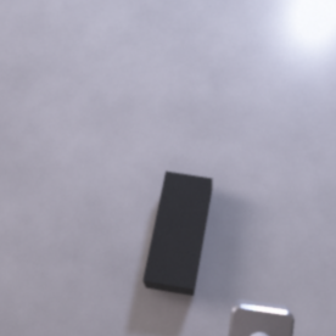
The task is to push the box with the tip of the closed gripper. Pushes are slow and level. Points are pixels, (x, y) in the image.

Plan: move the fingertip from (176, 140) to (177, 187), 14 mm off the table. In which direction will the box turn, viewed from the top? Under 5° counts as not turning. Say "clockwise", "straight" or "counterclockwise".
straight
